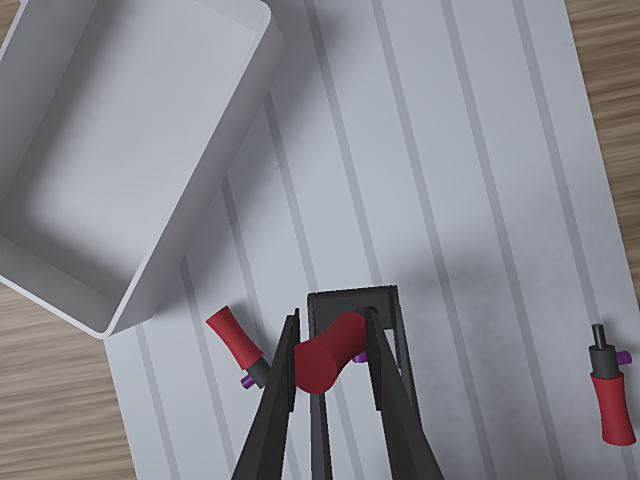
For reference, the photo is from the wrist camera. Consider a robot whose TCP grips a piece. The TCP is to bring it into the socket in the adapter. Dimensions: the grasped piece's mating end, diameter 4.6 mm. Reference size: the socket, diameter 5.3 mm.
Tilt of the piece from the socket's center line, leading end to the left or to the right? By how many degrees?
right, 17°
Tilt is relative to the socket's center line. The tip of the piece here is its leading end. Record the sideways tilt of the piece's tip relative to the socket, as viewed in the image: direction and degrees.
Right, 17°
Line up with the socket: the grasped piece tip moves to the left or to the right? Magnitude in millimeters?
left, 0.5 mm
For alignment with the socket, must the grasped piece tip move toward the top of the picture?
no
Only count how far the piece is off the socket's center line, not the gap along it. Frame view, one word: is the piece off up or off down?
up
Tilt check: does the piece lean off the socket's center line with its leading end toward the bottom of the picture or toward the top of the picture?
up
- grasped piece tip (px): (372, 314)
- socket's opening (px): (371, 312)
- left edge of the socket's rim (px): (364, 312)
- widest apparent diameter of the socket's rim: 14 px
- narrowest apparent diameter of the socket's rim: 14 px
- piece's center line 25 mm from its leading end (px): (349, 334)
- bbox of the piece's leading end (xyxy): [366, 308, 378, 321]
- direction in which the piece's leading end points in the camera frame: [0.39, -0.09, 0.92]
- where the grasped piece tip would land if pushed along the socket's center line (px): (372, 309)
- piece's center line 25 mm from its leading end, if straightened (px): (373, 329)
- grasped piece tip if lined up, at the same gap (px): (371, 318)
